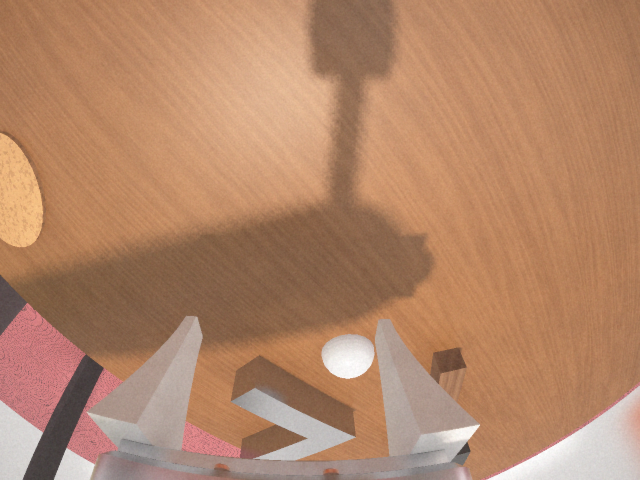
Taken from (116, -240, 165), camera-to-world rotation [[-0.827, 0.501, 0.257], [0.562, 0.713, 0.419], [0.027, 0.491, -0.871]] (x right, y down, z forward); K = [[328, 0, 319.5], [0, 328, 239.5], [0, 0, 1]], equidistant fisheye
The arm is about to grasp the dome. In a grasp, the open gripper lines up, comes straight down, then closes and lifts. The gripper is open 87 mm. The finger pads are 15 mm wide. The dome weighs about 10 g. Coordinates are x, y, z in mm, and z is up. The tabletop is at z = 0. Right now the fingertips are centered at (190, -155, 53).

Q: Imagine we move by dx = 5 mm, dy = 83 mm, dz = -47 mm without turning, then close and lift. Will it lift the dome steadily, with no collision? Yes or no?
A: Yes
